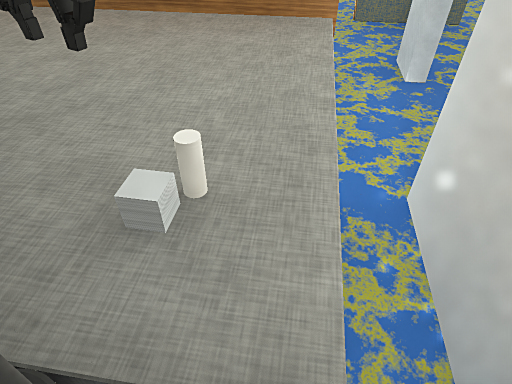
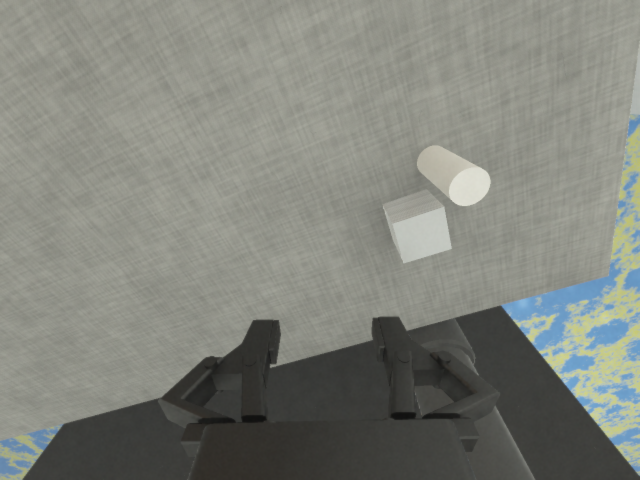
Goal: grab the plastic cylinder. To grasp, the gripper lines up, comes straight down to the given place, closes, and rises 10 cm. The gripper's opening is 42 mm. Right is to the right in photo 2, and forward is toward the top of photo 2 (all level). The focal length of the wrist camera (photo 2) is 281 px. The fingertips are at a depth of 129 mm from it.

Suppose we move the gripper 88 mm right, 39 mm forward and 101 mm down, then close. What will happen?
It's held firmly, and lifts cleanly.
